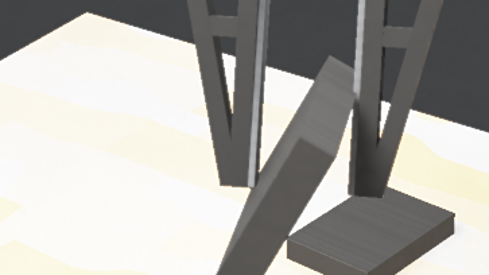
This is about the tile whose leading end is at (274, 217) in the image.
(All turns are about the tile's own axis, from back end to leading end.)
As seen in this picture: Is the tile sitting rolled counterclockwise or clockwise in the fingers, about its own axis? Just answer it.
Clockwise
